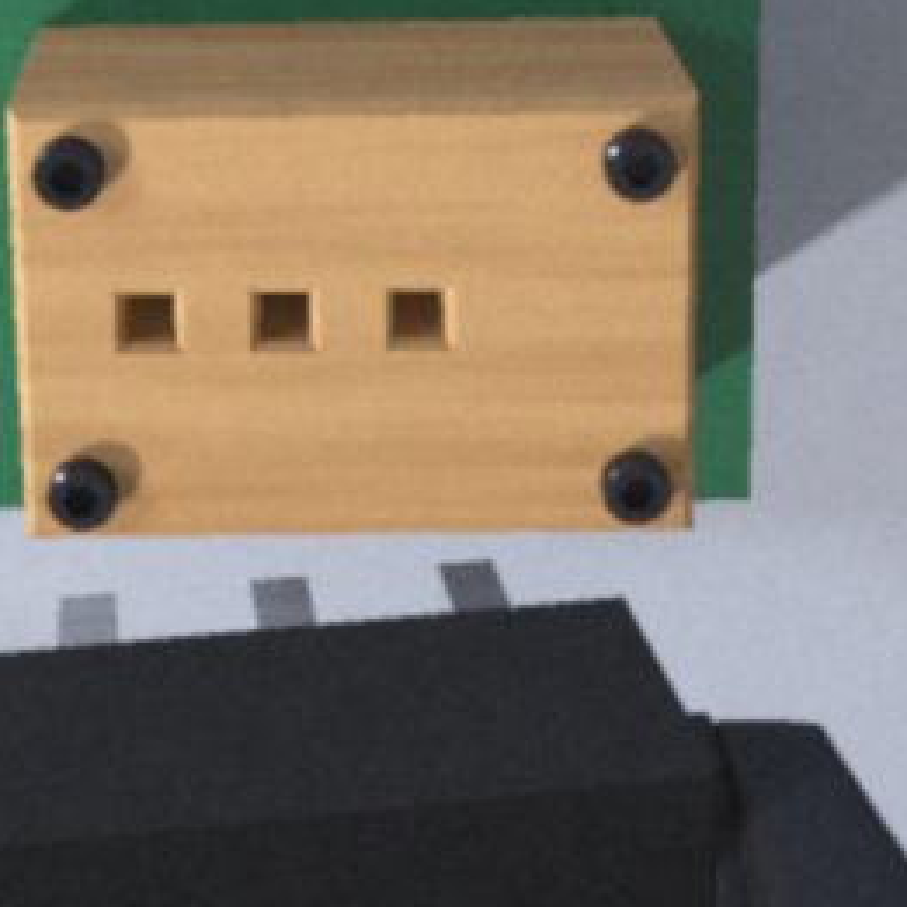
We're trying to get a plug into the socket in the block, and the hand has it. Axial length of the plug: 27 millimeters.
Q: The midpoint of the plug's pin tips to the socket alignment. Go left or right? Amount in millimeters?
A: 0 mm

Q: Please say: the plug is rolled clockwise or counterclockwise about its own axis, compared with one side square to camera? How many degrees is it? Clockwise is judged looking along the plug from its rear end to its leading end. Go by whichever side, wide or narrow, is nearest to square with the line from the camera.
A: 9 deg clockwise

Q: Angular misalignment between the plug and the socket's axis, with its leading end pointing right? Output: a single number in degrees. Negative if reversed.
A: -7

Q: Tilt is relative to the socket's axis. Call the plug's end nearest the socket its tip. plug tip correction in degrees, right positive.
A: 7

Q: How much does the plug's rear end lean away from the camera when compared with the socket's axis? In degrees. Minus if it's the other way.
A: -7

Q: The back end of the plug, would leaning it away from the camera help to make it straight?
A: Yes

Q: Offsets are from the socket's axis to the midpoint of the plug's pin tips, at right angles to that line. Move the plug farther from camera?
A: Yes

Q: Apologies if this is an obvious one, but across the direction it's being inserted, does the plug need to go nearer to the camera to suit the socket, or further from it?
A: further

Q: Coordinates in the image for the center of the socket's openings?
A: (284,320)

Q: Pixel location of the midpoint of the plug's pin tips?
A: (278,606)

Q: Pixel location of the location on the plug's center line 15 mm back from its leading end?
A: (309,764)

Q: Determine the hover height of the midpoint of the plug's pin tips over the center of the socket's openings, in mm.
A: 44

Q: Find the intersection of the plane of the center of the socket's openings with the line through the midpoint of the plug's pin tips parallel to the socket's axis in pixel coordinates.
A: (284,265)
